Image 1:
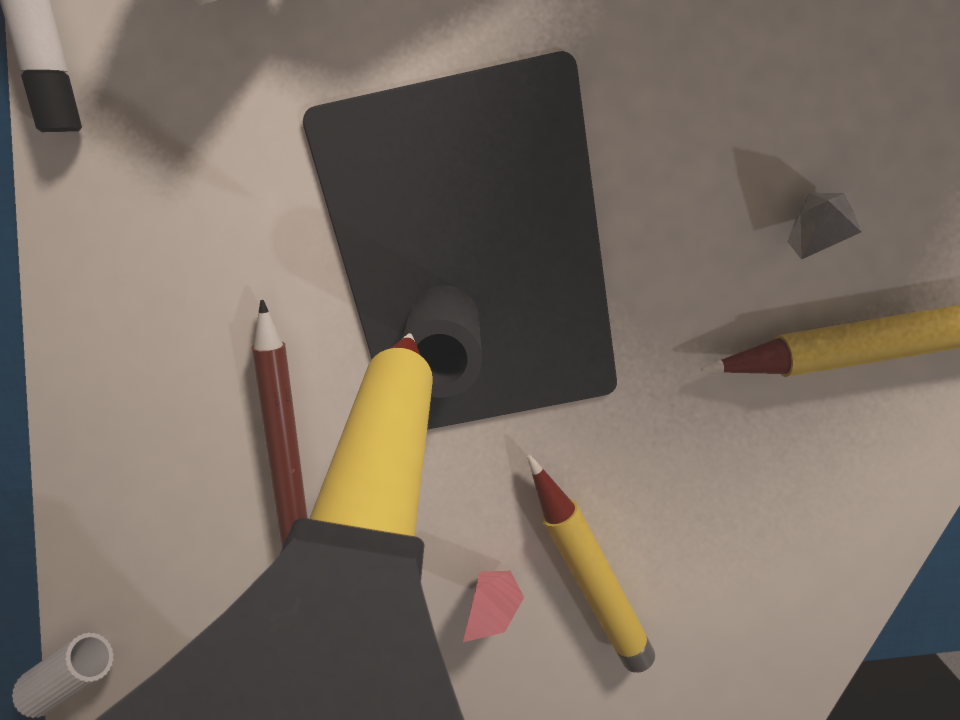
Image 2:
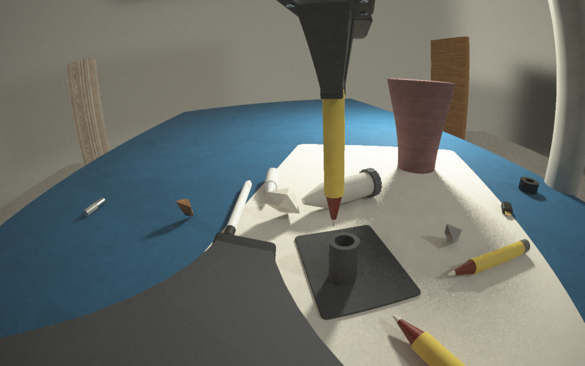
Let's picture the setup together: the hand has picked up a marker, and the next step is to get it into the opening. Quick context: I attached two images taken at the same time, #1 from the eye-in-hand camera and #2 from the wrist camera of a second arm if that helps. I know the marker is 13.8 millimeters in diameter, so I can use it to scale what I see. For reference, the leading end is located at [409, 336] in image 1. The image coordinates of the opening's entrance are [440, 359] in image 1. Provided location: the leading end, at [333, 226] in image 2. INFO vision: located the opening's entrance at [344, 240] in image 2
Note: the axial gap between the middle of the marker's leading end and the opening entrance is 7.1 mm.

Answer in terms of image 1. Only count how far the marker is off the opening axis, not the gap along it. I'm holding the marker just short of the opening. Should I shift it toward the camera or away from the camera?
I should shift it away from the camera.

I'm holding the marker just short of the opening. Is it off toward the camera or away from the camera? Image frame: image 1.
It's off toward the camera.

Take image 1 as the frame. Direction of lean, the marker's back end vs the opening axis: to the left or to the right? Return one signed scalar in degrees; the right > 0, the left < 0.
0

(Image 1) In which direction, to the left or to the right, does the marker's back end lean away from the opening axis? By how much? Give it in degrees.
0°
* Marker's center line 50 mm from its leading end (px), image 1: [384, 437]
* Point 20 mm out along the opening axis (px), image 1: [436, 391]
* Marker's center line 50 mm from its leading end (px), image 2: [334, 160]
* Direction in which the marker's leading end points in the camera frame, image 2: [0.05, 0.92, 0.40]
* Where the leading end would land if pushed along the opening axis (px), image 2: [333, 234]
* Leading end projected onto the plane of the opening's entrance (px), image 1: [411, 327]
